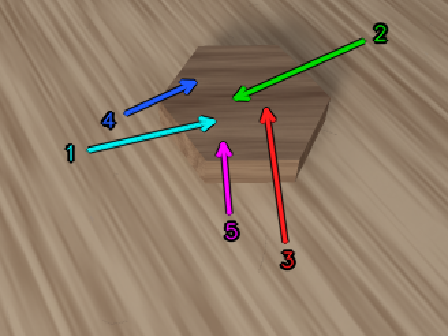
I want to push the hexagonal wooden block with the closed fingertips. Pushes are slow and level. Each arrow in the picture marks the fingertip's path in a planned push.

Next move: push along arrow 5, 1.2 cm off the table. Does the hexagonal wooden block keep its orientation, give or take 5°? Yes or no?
No
